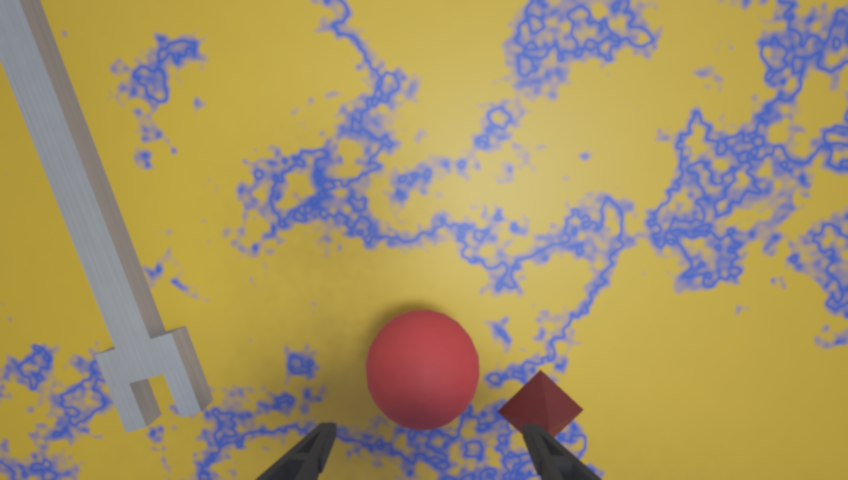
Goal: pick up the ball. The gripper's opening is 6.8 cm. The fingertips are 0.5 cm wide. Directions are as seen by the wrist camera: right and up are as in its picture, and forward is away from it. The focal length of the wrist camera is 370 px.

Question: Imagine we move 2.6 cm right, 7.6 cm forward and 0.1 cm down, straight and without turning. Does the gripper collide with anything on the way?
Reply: Yes

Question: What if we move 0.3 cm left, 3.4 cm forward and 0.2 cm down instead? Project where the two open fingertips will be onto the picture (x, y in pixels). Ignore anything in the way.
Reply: (347, 396) and (496, 397)

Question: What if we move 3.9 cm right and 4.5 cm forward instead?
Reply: (437, 382) and (577, 382)

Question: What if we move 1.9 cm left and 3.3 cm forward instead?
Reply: (311, 391) and (460, 392)
